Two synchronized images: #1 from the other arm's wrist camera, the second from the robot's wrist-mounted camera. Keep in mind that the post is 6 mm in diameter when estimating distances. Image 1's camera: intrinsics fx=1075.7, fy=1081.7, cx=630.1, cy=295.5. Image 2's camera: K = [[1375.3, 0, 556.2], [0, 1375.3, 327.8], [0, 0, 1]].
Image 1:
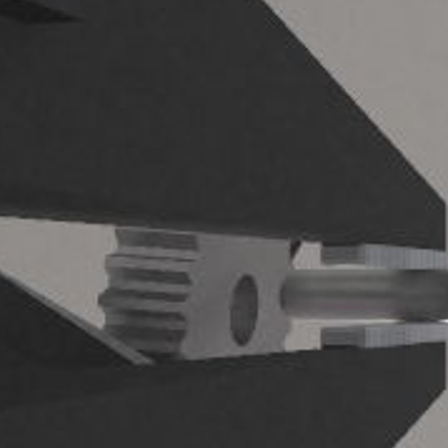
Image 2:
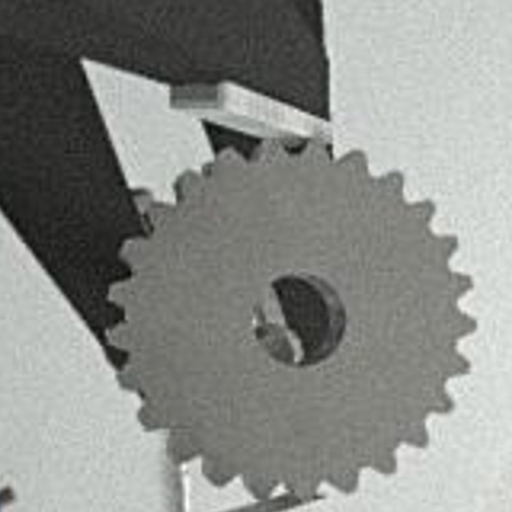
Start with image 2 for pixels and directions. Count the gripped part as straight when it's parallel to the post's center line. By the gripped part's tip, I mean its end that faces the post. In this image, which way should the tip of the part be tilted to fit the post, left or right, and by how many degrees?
Left, 5 degrees

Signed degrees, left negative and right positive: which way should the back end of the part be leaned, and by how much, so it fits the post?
+5°

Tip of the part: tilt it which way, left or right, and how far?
5° to the left

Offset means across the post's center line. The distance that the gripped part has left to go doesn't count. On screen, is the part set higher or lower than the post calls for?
higher

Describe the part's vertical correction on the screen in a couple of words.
Move it down

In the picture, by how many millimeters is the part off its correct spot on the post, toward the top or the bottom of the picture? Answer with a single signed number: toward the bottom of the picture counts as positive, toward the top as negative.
-3.3 mm
